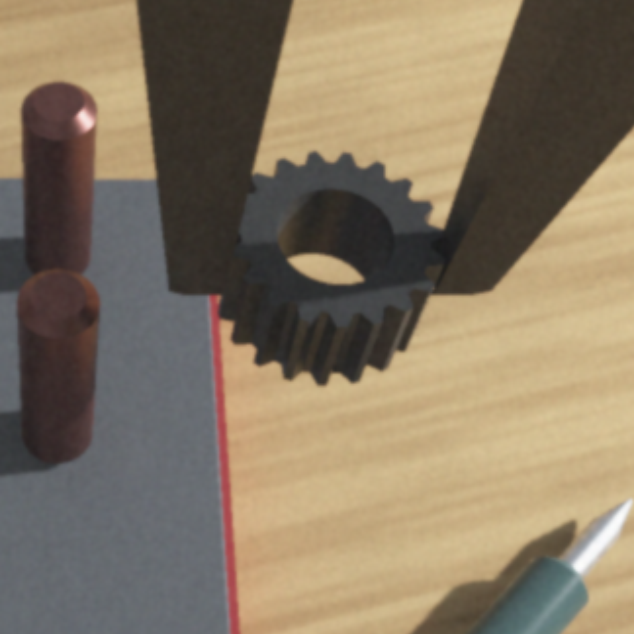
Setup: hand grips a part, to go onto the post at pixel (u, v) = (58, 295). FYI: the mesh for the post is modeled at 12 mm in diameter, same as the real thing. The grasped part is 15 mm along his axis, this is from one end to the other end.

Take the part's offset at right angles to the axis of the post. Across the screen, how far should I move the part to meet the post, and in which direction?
36.0 mm to the left
